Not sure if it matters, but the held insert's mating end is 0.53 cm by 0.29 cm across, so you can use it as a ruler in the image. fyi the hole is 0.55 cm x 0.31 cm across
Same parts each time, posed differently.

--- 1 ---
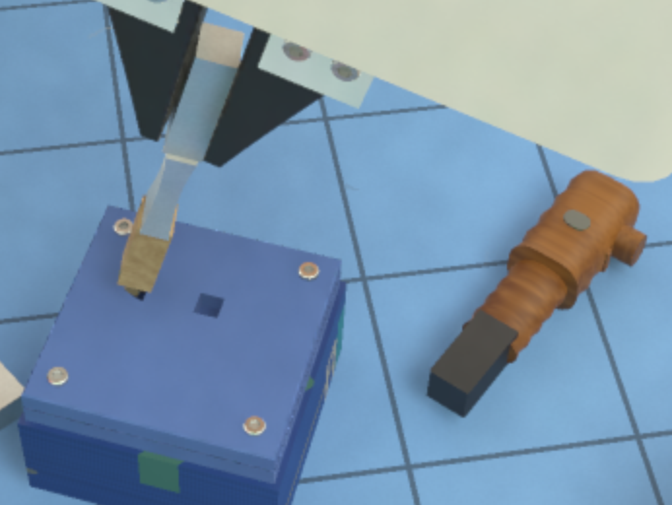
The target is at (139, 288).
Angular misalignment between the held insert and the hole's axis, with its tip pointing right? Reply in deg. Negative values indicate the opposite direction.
-14

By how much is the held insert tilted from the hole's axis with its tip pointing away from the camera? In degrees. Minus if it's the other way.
+6
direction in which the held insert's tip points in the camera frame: [-0.27, 0.55, 0.79]

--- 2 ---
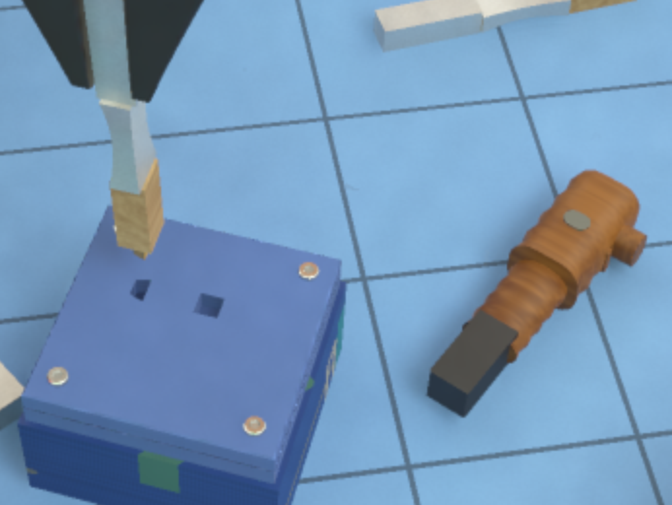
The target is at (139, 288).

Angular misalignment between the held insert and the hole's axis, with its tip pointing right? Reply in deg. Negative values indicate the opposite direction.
+1

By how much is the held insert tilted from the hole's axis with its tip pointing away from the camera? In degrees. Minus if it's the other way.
+3
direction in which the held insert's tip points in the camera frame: [-0.01, 0.58, 0.81]

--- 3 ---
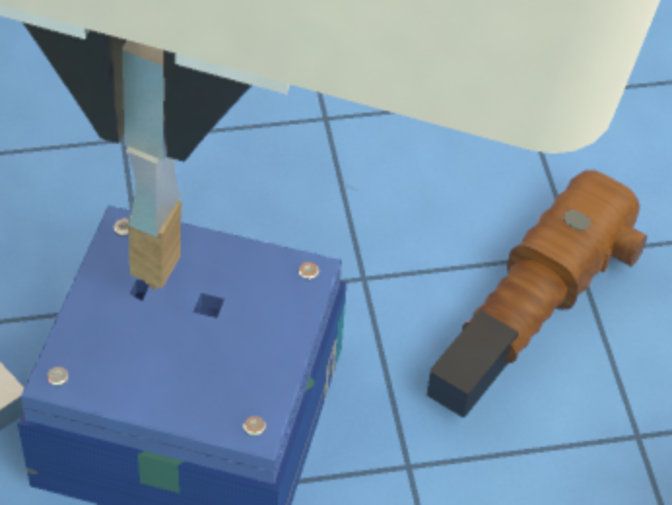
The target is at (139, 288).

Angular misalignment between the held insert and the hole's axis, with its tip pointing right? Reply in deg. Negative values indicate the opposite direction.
-2

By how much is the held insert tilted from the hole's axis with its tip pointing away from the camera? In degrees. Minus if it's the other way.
+8
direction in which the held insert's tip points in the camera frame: [-0.07, 0.51, 0.86]

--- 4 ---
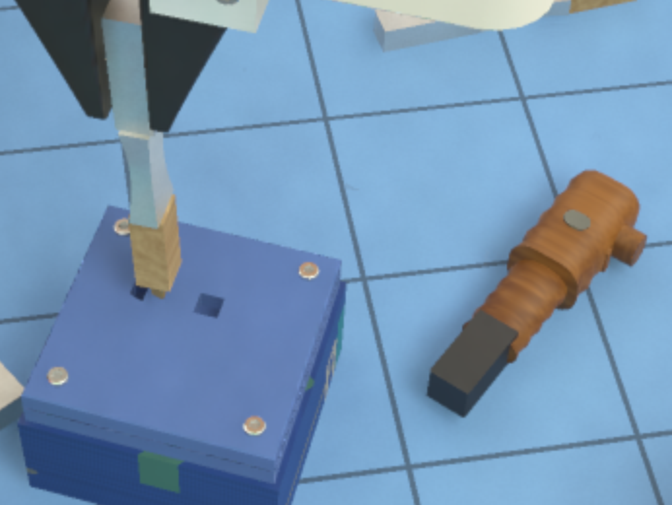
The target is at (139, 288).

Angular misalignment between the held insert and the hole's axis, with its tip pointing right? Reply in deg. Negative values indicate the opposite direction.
+2

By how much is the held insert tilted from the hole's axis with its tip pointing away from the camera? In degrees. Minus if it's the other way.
-2
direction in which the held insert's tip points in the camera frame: [0.01, 0.65, 0.76]

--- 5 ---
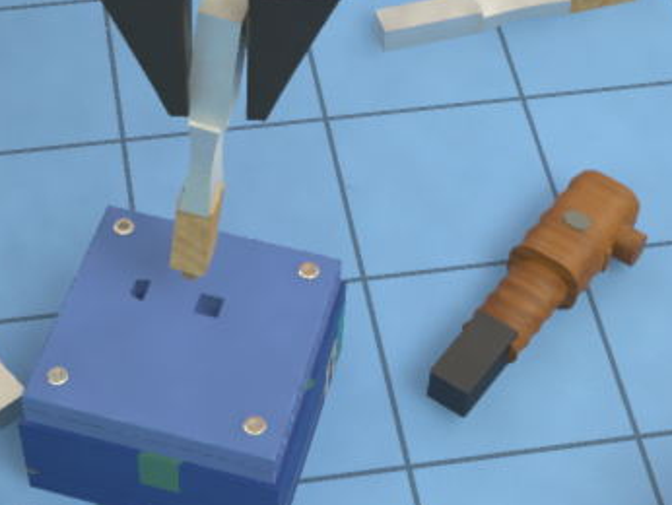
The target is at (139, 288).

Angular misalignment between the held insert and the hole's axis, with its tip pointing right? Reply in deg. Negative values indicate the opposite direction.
-6

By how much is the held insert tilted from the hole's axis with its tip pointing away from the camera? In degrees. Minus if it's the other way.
+3
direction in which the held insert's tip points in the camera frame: [-0.12, 0.59, 0.80]

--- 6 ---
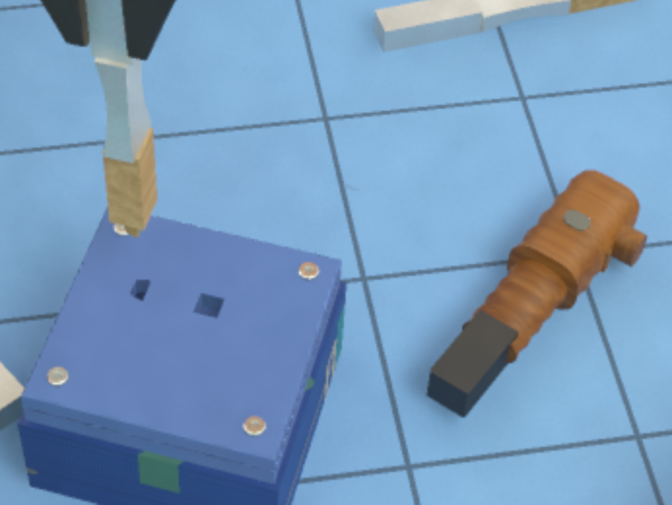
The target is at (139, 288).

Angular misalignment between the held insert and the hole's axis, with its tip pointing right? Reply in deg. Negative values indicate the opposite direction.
0

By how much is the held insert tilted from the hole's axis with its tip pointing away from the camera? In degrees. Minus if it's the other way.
0
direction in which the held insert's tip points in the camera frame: [-0.02, 0.62, 0.78]

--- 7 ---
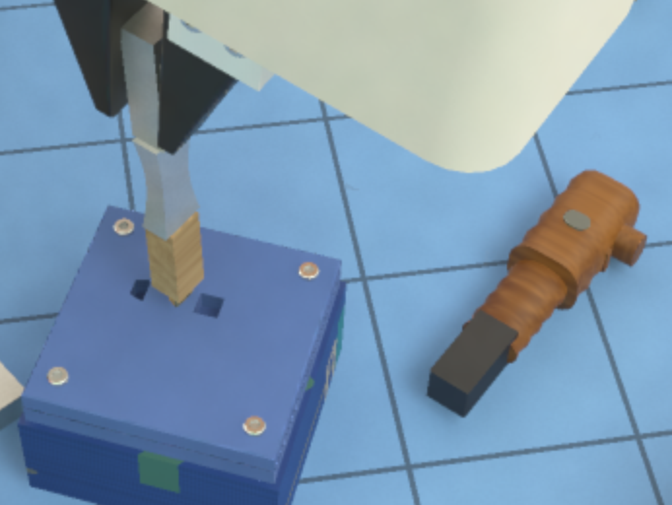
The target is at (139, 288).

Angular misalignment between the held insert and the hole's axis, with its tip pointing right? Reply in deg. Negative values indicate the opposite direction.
+2

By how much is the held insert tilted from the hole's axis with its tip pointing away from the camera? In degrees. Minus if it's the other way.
-1
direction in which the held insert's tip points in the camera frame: [0.01, 0.63, 0.78]

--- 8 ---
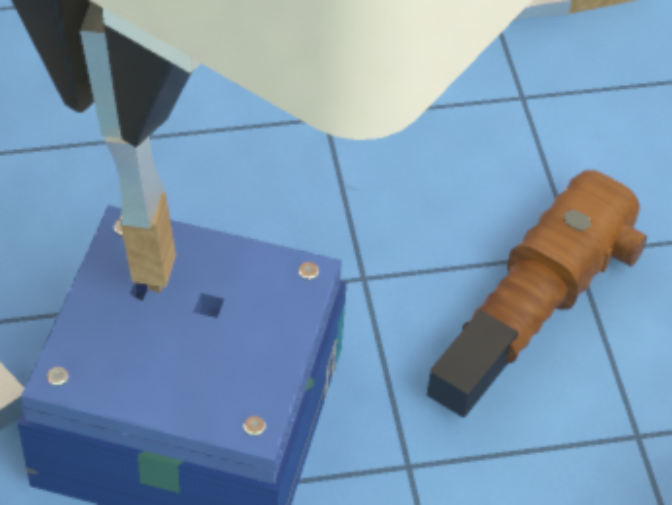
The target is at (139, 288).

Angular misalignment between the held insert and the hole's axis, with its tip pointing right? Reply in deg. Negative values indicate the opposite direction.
+4

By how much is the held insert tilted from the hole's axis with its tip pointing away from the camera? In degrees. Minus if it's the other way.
+1
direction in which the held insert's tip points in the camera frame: [0.04, 0.60, 0.80]
